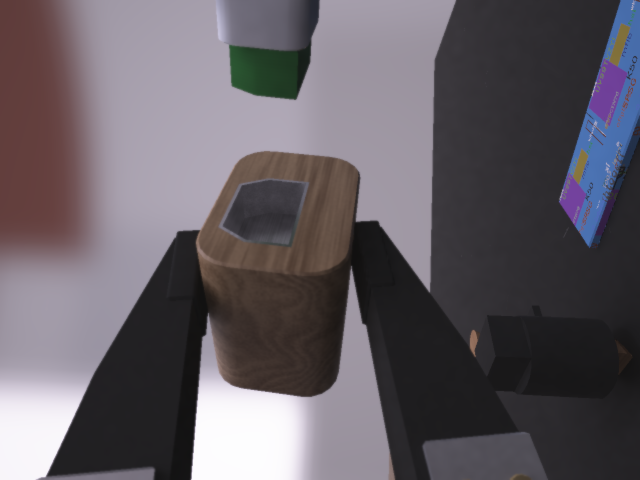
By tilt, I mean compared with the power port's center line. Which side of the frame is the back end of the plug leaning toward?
Right

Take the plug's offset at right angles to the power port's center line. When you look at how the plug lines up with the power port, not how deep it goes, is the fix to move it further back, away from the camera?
No

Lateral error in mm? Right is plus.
2.7 mm

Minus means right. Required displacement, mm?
2.7 mm

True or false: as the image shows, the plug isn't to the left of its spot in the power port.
True
